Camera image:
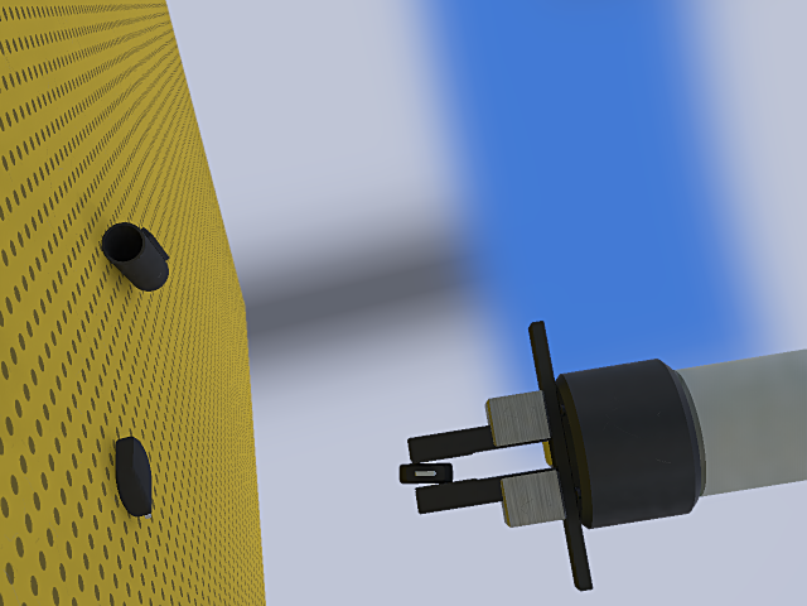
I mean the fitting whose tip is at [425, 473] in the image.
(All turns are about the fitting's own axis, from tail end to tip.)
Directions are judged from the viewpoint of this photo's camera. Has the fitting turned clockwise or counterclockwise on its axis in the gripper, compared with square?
Clockwise
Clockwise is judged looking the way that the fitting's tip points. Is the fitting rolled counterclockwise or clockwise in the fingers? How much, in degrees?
Counterclockwise, 8 degrees
